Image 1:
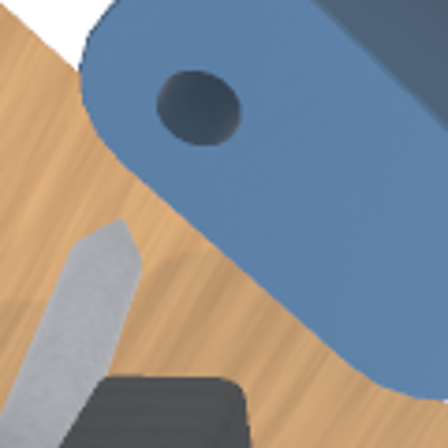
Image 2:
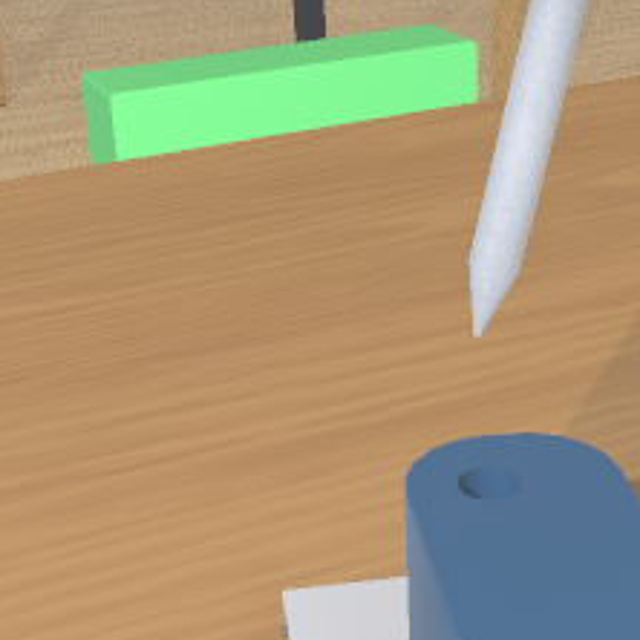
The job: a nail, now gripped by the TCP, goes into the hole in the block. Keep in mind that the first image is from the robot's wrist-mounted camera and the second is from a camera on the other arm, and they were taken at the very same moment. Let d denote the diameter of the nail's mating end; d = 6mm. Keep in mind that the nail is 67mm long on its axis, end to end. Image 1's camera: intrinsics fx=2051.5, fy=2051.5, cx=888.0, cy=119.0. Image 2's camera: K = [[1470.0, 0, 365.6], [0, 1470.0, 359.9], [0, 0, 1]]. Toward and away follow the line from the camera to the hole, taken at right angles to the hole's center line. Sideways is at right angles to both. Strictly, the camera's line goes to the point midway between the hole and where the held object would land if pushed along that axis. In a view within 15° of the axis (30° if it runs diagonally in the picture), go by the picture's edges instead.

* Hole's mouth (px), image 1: [198, 108]
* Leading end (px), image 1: [120, 223]
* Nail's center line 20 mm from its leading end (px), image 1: [83, 321]
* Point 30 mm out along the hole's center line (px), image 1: [91, 266]
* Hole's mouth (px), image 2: [489, 482]
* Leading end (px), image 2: [477, 335]
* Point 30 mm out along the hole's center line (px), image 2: [489, 256]
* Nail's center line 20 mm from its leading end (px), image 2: [516, 175]
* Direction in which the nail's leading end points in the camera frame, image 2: [-0.19, 0.88, 0.43]
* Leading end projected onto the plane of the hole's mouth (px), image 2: [478, 485]
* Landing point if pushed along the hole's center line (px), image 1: [190, 120]
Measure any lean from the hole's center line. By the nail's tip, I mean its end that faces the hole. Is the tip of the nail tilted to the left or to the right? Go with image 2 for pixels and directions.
The tip is tilted to the left.
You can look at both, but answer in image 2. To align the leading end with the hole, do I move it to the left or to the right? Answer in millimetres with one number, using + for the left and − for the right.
-1.4
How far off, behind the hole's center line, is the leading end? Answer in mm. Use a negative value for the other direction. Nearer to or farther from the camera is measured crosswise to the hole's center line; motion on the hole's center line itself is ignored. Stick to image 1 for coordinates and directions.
1.6
